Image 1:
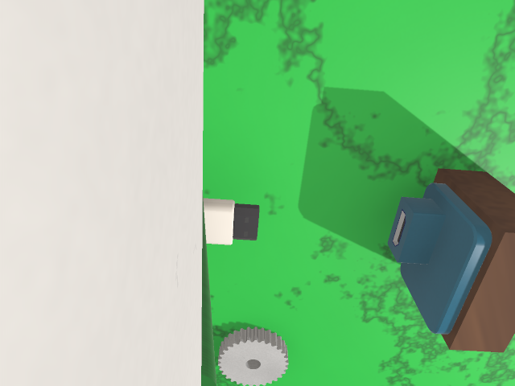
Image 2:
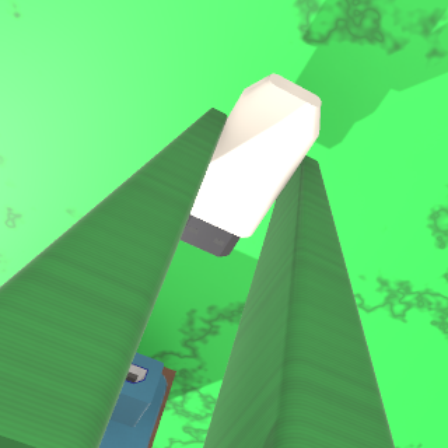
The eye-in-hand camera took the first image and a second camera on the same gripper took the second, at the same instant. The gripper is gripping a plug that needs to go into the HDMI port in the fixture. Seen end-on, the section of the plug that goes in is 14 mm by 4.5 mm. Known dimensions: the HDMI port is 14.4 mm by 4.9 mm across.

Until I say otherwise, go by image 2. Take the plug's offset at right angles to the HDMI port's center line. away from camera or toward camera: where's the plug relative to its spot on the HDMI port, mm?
toward camera, 3.1 mm
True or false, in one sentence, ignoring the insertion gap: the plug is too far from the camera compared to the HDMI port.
False, it is not too far from the camera.
